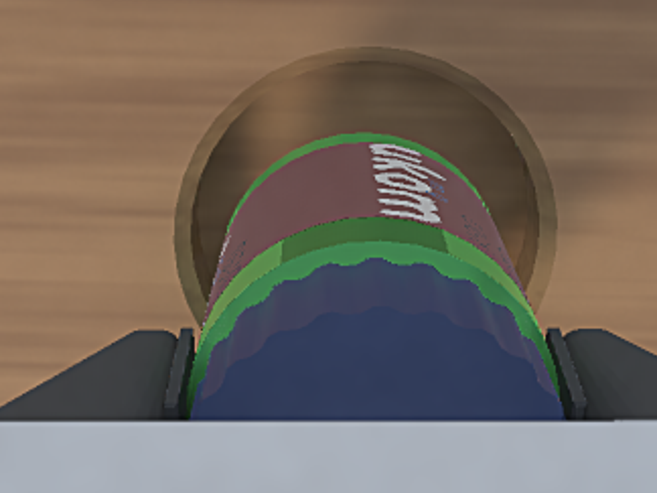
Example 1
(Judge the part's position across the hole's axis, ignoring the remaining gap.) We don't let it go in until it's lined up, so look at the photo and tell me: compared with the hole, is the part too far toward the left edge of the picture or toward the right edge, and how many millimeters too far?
Toward the left edge, 0.9 mm

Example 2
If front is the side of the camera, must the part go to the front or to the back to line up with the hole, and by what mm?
To the front, 2.9 mm.

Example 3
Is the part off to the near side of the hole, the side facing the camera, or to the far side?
far

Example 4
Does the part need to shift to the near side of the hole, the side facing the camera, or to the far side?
near
